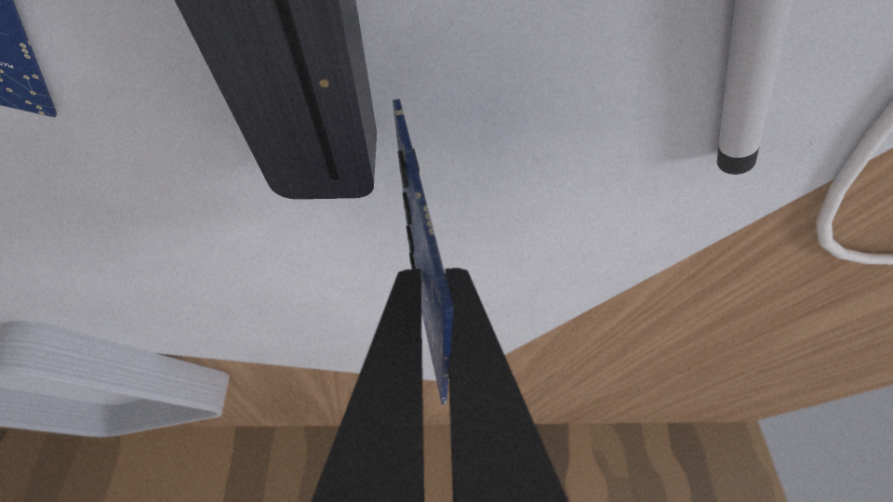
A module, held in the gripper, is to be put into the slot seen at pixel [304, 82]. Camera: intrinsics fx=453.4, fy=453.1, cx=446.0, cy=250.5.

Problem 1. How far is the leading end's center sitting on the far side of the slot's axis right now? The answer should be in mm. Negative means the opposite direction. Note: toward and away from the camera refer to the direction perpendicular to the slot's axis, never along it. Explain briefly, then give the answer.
Leading end at (406,197), slot at (304,82)
Gap along the axis ≈ 9.8 mm
Pushed straight in, it lands at (406,170)
Its miss has a component of 73.0 px away from the camera
Scale that way ≈ 2.82 px/mm
Offset = 73.0 / 2.82 = 25.9 mm
So: 25.9
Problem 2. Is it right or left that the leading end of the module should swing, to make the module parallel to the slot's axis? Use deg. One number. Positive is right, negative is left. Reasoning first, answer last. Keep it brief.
Leading end at (406,197)
30 mm back along its center line: (428,293)
If it were straight, that would be at (405,296)
The difference has a component of 22.4 px right
At about 4.07 px/mm, that's 22.4 / 4.07 = 5.5 mm
Its back end leans asin(5.5 / 30) = 11° that way, so its leading end points left
So: 11
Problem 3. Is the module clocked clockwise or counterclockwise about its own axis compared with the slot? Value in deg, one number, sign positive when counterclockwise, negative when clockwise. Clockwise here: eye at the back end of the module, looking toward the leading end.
0
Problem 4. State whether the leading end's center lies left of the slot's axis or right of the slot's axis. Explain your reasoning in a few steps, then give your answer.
Leading end at (406,197), slot at (304,82)
Gap along the axis ≈ 9.8 mm
Pushed straight in, it lands at (406,170)
Its miss has a component of 106.9 px right
Scale that way ≈ 3.96 px/mm
Offset = 106.9 / 3.96 = 27.0 mm
So: right
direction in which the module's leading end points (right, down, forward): [-0.22, -0.84, 0.50]
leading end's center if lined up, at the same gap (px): (299,113)
